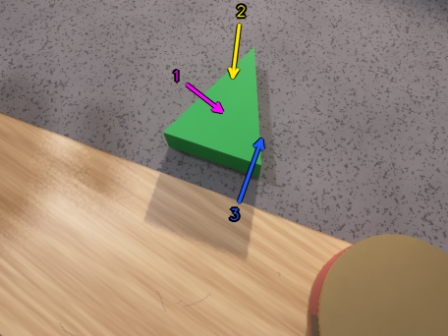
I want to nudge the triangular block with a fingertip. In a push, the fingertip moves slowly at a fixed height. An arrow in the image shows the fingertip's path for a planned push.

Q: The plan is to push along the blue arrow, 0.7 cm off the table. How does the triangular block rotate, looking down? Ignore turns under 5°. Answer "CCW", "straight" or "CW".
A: CCW
